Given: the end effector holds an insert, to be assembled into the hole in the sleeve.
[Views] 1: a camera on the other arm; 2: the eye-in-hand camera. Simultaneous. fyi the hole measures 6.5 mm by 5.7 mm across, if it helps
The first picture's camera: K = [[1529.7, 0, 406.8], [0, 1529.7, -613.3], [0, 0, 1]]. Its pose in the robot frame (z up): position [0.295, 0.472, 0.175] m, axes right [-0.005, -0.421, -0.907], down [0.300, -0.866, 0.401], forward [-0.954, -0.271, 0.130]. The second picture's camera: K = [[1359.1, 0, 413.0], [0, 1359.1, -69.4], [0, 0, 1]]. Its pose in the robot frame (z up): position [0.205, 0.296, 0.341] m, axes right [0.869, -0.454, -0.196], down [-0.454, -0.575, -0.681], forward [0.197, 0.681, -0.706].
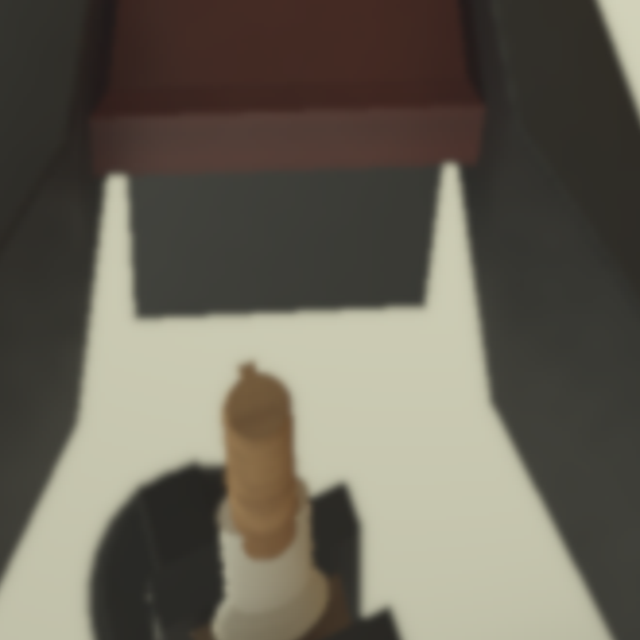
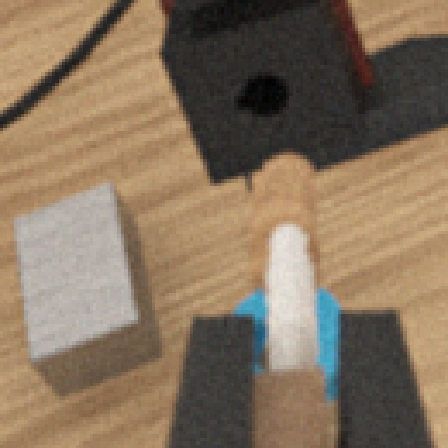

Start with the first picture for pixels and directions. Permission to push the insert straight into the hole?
Not yet. Swing the insert's back end 3° to the left, pivoting on its tip. Roll it 15° anticlockwise, as seen from its back end. Shift the insert 1 mm to the right and 3 mm away from the viewer. Then push it straight in.
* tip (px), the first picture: [256, 405]
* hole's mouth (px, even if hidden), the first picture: [280, 161]
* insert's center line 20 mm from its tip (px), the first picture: [266, 529]
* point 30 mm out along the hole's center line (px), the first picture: [273, 388]
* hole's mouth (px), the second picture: [265, 95]
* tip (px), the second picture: [287, 174]
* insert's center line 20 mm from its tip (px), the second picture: [291, 288]
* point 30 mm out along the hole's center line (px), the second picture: [259, 218]
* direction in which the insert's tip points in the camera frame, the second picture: [-0.10, -0.32, 0.94]
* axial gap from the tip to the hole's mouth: 25 mm
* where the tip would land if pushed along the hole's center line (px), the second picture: [288, 77]
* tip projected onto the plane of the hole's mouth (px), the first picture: [261, 210]
